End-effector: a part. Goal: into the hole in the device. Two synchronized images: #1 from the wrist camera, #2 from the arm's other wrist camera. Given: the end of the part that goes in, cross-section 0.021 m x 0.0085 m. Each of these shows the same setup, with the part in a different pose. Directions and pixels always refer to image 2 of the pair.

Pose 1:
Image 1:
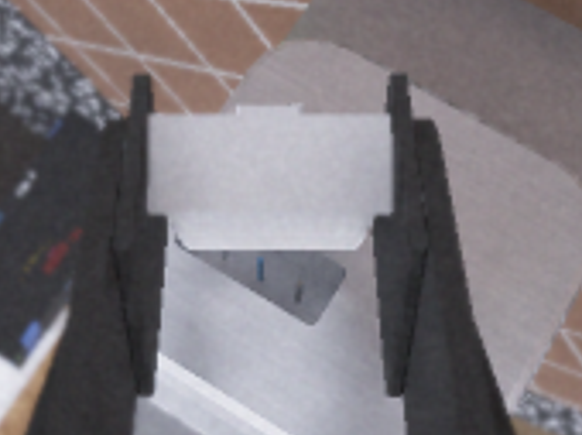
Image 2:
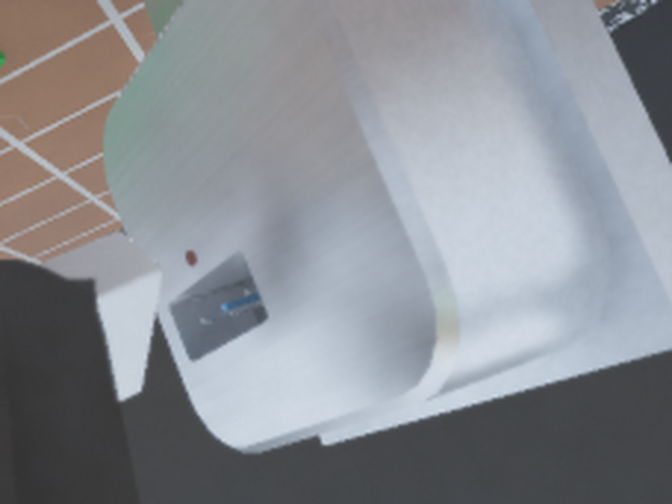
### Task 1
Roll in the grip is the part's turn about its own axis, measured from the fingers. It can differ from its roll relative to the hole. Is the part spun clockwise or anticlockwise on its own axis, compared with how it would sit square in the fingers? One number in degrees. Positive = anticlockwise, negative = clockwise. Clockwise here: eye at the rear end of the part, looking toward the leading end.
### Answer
0

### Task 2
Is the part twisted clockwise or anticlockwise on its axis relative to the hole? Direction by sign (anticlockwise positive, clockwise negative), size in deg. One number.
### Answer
32

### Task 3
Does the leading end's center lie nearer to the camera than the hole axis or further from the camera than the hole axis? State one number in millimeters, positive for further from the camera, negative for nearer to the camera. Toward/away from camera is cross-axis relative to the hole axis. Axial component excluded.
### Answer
0.3
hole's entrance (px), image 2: (213, 310)
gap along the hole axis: 10.8 mm

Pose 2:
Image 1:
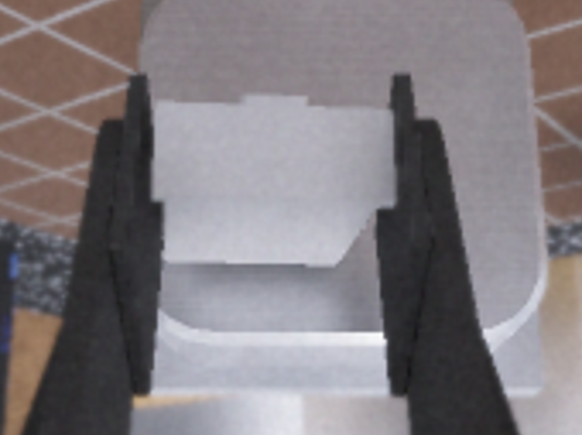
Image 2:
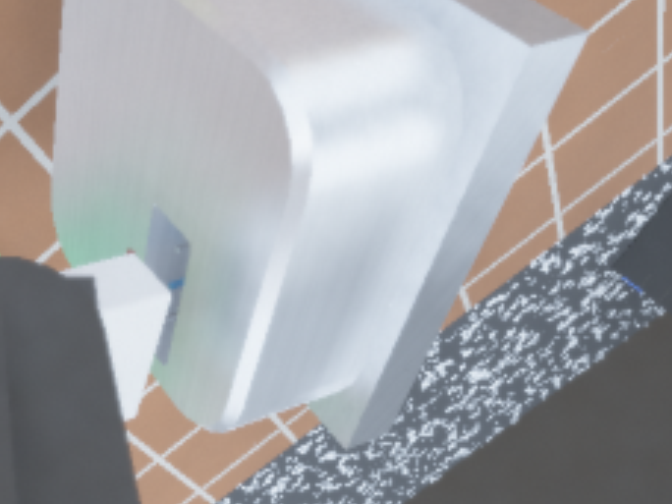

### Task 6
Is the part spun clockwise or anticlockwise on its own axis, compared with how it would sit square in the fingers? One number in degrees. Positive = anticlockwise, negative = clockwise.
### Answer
0

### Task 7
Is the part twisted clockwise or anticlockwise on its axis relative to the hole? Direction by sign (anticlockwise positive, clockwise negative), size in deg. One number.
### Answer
0

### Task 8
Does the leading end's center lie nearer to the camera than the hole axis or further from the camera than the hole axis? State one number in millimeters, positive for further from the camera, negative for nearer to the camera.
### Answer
-3.8
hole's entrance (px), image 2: (160, 289)
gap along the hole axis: 7.2 mm

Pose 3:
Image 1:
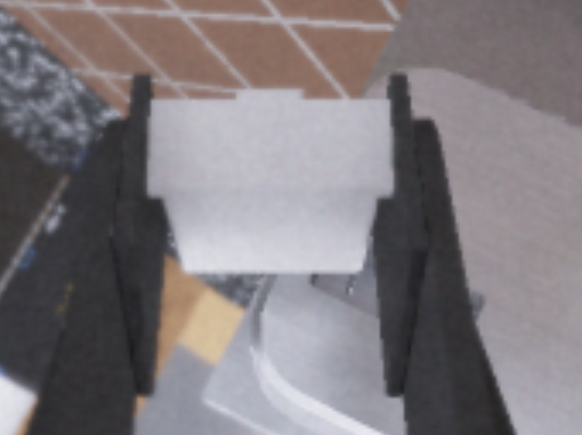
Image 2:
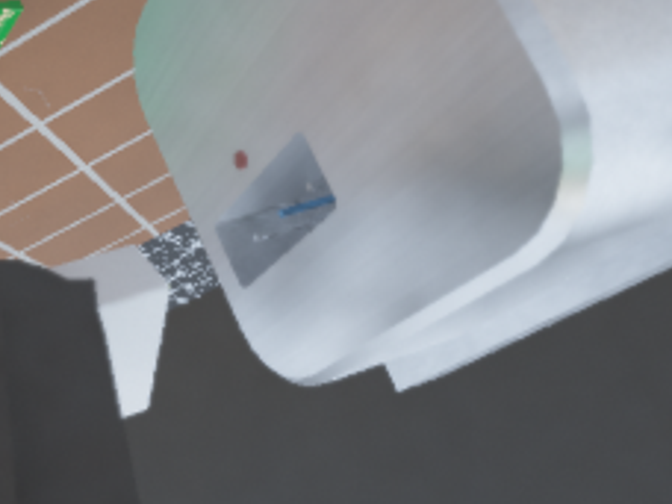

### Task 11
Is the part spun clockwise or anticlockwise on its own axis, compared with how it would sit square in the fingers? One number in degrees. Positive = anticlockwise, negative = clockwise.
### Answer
0

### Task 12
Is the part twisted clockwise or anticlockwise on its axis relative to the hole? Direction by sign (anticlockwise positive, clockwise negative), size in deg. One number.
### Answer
27

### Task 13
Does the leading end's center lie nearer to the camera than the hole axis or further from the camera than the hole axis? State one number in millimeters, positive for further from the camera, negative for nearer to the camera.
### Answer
14.1
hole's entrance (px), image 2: (269, 217)
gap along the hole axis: 11.6 mm

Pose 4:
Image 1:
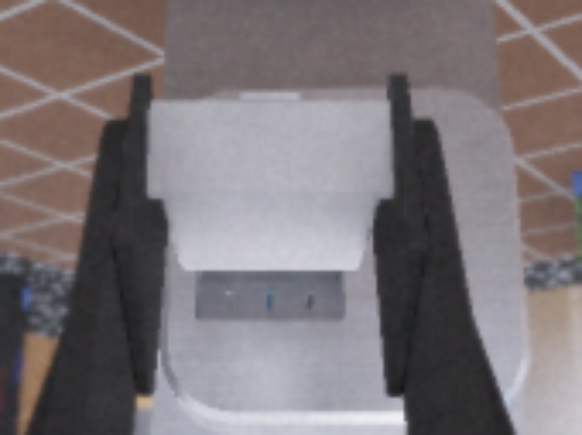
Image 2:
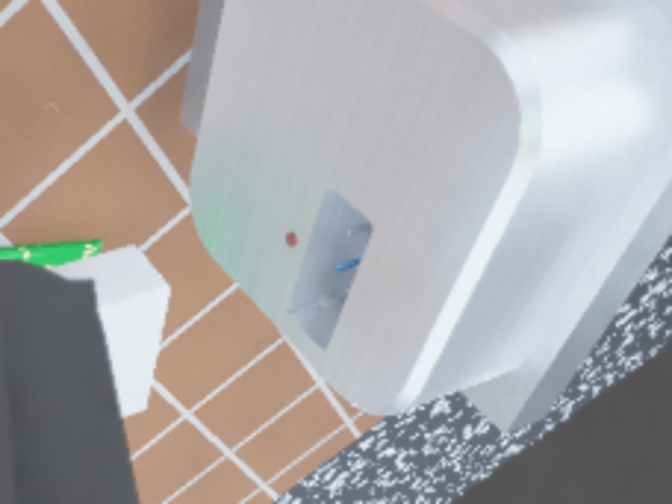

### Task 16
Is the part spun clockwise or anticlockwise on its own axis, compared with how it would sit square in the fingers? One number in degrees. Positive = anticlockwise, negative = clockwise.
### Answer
0

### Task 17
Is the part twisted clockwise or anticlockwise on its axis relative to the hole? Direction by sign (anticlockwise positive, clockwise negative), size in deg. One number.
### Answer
0

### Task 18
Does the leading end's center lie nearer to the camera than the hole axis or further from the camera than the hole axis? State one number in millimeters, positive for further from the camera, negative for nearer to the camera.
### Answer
0.0
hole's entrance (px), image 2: (326, 272)
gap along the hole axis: 27.4 mm

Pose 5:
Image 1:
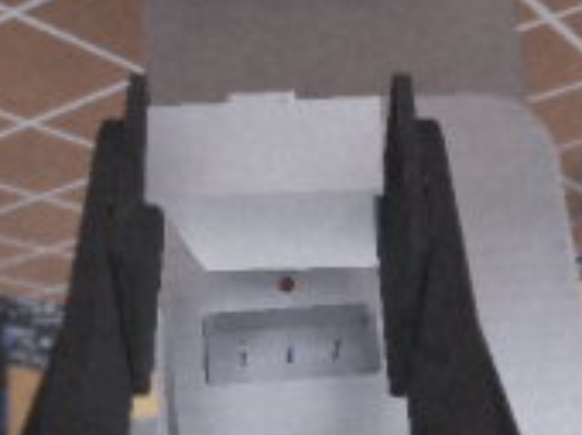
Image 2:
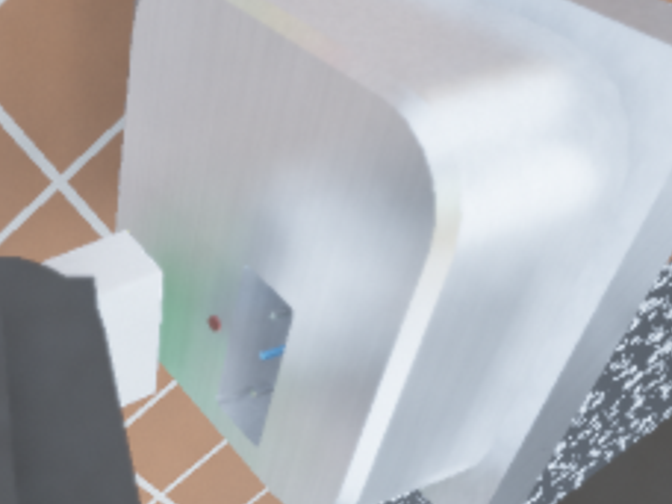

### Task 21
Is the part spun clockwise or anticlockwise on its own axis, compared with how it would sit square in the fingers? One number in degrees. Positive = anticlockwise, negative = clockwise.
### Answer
0

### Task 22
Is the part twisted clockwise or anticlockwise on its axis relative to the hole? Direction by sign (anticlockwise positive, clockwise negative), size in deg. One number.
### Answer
-4

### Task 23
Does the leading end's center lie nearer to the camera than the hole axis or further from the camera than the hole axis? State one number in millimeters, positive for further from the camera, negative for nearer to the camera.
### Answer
7.3
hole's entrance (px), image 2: (251, 360)
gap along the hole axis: 7.7 mm
